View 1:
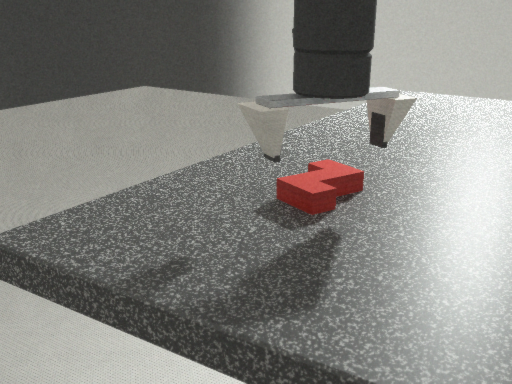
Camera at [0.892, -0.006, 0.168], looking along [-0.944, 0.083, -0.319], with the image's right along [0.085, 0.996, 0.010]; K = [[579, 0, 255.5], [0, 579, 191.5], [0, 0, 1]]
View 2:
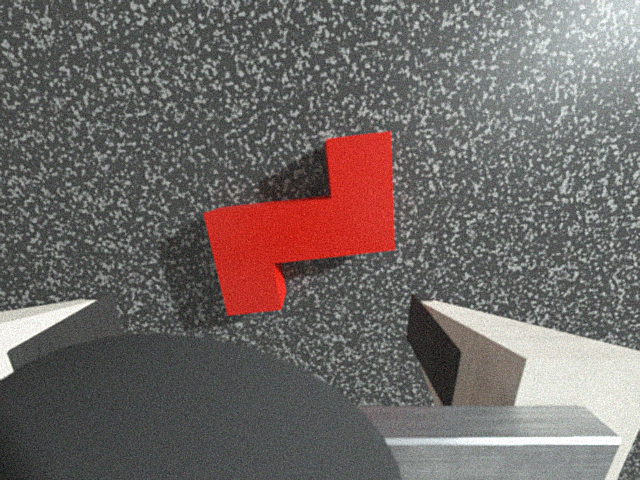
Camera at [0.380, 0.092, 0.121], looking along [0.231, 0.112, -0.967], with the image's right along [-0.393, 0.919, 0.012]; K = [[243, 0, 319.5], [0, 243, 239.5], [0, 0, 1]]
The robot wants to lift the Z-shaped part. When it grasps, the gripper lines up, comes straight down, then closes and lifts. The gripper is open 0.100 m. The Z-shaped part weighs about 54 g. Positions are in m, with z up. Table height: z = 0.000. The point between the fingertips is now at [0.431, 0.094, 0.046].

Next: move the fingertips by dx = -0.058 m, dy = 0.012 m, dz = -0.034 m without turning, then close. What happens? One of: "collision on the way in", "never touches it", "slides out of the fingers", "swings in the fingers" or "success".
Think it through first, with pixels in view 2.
Open fingertips: [236, 170] and [466, 173]
Their height above the table: 0.012 m
Way in: clear.
The fingers overlap it by 0.007 m from their tips.
Width at the pads: 0.027 m
Once gripped, the pads press on it head-on.
Weight: about 54 g
Center of mass: [302, 227], 0.036 m horizontally from the middle of where it's gripped
The pads can hold that.
Answer: success

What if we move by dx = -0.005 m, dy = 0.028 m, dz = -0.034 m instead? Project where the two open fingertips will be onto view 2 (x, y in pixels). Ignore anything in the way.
[233, 287] and [437, 288]

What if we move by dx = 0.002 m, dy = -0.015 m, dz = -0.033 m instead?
[142, 269] and [353, 270]
